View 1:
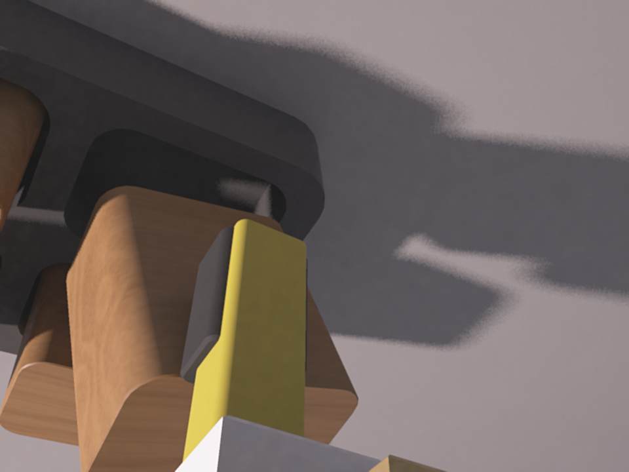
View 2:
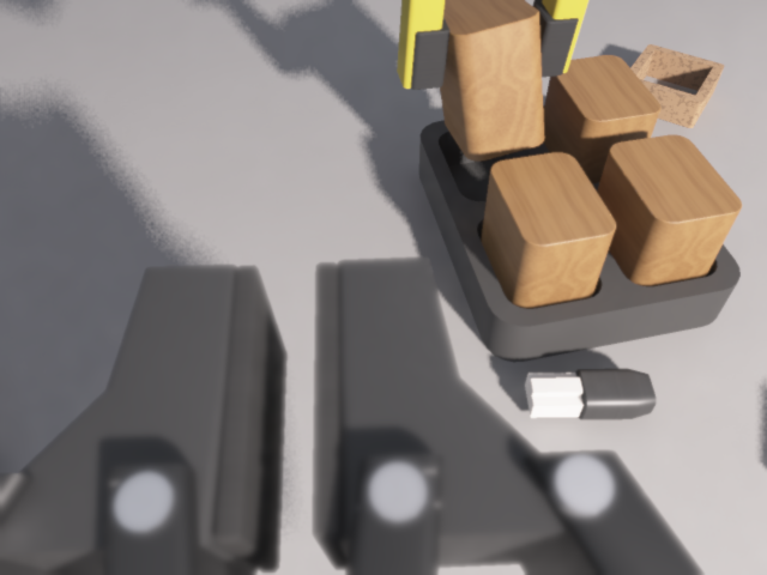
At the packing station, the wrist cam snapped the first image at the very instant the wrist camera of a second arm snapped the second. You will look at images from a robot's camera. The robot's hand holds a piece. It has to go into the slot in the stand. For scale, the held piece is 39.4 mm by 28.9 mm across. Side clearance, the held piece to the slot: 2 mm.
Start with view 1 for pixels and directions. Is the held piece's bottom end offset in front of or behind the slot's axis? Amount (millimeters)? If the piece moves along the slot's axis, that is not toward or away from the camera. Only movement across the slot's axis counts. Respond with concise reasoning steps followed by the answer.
View 1: leading end at [178, 256], slot at [176, 212]
View 2: leading end at [492, 130], slot at [489, 160]
Let g be the gap along the axis, d the offset away from view 1's camera, and s the offset to the right in view 1
s ≈ 1.3 mm
In view 1 it looks 8.9 mm out along the axis: 0.65 g + 0.76 d - 0.01 s = 8.9
In view 2 it looks -0.5 mm across the axis (right is positive): 0.76 d - 0.65 s = -0.5
Solving: g = 13.2 mm, d = 0.5 mm
=> behind, 0.5 mm

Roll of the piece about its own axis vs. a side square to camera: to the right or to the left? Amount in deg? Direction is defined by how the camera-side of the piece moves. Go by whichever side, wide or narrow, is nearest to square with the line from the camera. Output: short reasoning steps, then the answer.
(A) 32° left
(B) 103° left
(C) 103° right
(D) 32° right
Across its leading end, its midline runs from [81, 239] to [261, 271]
Square to the camera, that would run from [80, 282] to [270, 232]
So it's rolled about 32° to the right
=> D

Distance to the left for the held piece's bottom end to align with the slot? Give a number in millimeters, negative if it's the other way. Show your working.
Leading end at [178, 256], slot at [176, 212]
Gap along the axis ≈ 13.1 mm
Pushed straight in, it lands at [182, 215]
Its miss has a component of 6.3 px to the right
Scale that way ≈ 4.66 px/mm
Offset = 6.3 / 4.66 = 1.4 mm
=> 1.4

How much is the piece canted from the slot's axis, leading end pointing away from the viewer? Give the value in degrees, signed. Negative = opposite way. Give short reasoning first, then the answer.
If it were straight, the piece would be seen about 45° from end-on
It's seen about 42° from end-on
Its tail end leans 45 - 42 = 3° toward the viewer, so its leading end points away from the viewer
=> 3

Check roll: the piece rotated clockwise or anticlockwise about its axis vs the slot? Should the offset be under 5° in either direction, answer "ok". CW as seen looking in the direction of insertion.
ok
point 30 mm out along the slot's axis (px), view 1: [164, 317]
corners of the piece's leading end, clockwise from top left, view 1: [105, 178], [291, 221], [235, 317], [59, 294]
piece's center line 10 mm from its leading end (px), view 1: [187, 290]
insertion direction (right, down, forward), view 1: [-0.08, -0.67, 0.73]
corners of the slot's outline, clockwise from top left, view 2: [433, 133], [511, 121], [550, 190], [464, 204]
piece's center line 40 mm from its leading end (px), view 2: [481, 23]
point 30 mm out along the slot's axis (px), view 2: [498, 93]
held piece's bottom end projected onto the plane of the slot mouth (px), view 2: [488, 158]
